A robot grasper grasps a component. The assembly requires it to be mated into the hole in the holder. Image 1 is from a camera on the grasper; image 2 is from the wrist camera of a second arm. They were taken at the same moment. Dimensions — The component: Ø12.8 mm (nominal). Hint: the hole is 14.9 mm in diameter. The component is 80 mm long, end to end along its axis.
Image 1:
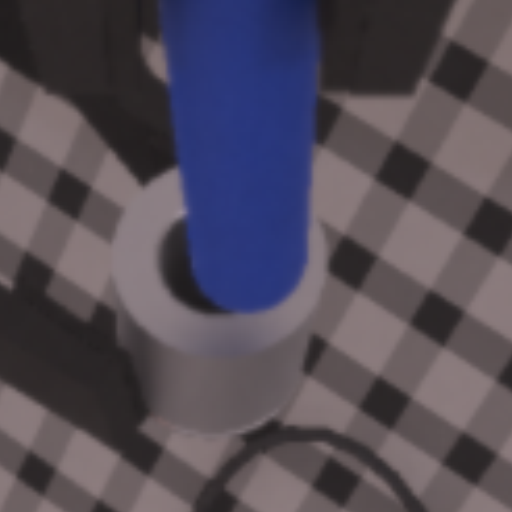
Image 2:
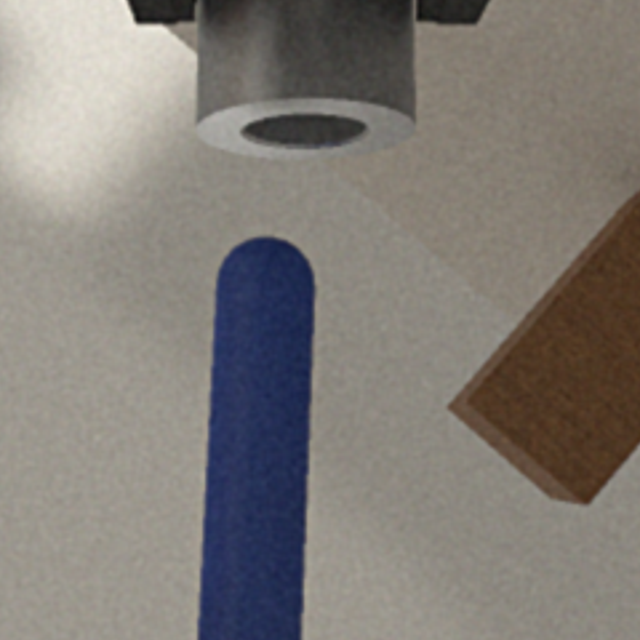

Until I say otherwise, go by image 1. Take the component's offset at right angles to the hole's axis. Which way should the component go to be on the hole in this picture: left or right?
left

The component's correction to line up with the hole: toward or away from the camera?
Away

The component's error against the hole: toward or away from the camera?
Toward

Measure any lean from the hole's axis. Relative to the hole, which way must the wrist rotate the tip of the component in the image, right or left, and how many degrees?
Left, 4 degrees
